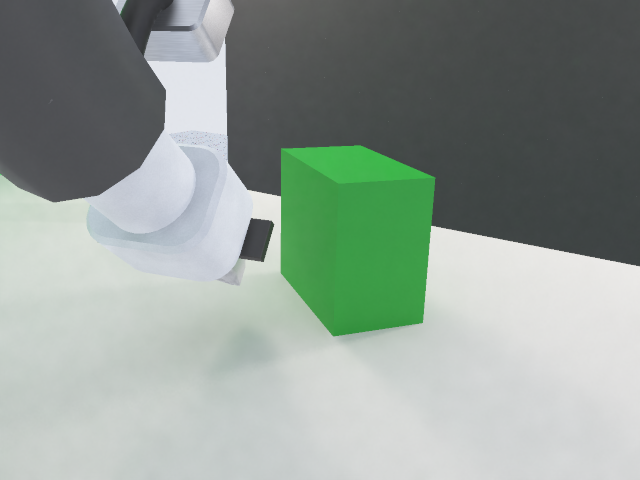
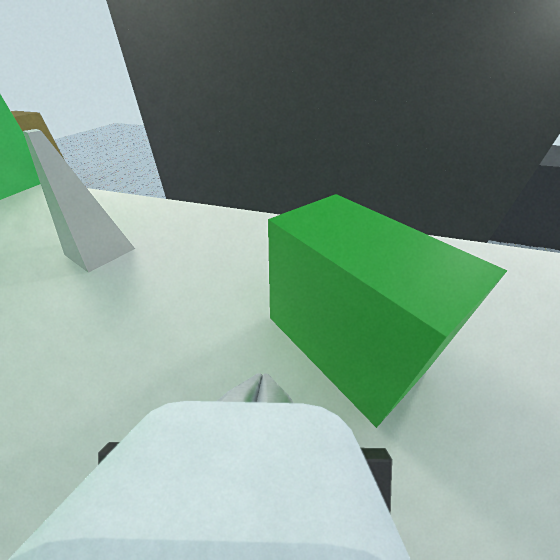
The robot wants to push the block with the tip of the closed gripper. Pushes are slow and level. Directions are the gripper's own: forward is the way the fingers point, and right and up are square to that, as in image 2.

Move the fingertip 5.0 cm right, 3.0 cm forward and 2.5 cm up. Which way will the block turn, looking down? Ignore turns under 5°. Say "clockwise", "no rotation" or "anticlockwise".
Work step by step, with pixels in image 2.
The push goes from (262, 384) to (334, 333).
In image 2, it goes mostly right.
The center of mass is at (354, 301). Projected to the push's height, it's at (347, 323).
The push's line passes through the center of mass.
Pushing right, through the center of mass, slides it with almost no turn.
Answer: no rotation
